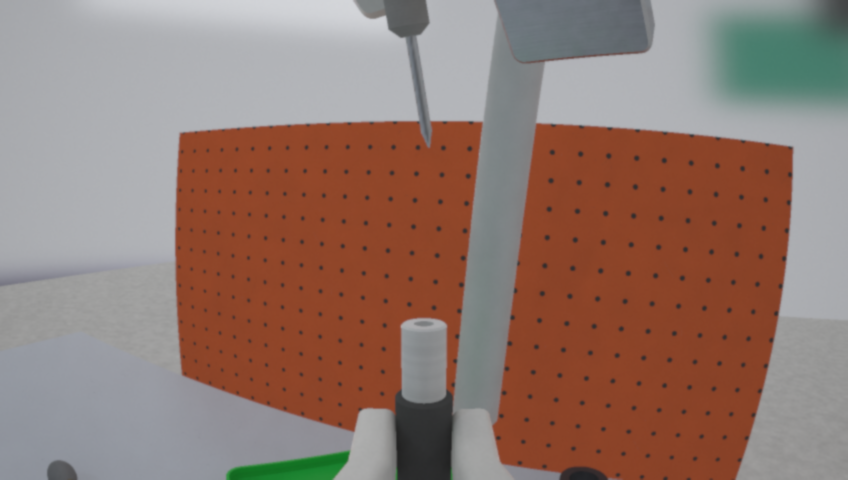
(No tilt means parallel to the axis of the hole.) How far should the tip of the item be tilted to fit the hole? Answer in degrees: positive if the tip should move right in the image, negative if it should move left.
-9.0°
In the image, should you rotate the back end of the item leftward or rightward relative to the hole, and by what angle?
Rightward, 9.0°
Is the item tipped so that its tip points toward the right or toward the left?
Its tip points toward the right.
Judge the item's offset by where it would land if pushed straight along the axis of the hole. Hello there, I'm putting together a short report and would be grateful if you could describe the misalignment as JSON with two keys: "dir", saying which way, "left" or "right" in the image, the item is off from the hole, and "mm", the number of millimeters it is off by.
{"dir": "right", "mm": 1}
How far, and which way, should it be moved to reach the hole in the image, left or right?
1 mm left
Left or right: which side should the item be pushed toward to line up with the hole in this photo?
left
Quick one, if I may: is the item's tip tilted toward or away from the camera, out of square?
Away
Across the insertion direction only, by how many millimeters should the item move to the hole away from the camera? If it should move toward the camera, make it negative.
+5 mm
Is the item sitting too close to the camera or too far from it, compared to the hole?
Too close
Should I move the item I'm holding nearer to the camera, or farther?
I should move it farther.
